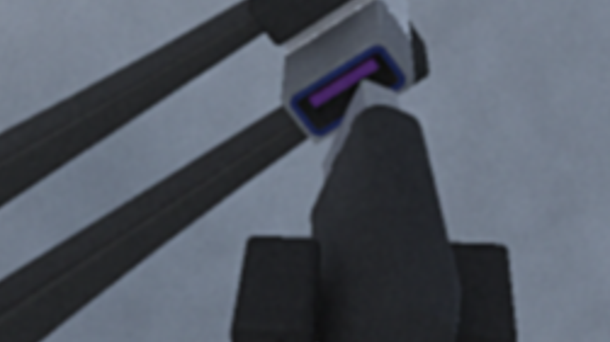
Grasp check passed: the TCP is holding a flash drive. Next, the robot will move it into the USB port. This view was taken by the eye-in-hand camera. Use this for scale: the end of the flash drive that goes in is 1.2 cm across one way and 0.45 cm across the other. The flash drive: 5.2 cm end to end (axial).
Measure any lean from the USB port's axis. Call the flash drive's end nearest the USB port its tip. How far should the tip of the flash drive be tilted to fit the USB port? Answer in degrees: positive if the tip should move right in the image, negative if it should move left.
+3°

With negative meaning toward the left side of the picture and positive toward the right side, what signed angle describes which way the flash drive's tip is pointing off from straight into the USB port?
-3°

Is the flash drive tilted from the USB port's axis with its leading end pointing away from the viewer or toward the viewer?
Away

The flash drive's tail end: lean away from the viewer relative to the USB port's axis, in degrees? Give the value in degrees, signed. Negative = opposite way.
-2

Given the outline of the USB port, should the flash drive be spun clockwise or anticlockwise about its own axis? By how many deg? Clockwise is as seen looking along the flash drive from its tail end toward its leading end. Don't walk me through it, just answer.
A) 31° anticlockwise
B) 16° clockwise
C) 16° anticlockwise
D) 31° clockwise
D

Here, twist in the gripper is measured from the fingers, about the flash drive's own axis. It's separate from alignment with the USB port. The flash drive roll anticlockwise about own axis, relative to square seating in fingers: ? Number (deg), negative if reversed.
-23

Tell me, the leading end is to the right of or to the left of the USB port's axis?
Right
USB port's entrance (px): (347, 91)
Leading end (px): (359, 128)
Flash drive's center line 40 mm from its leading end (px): (384, 306)
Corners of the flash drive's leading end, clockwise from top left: (362, 78), (397, 92), (355, 177), (321, 164)
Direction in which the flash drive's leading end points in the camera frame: [-0.10, -0.46, 0.88]
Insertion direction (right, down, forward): [-0.05, -0.49, 0.87]
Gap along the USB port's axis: 11.8 mm
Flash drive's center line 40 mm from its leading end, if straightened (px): (363, 319)
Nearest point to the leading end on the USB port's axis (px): (348, 134)
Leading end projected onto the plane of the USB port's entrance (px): (358, 86)
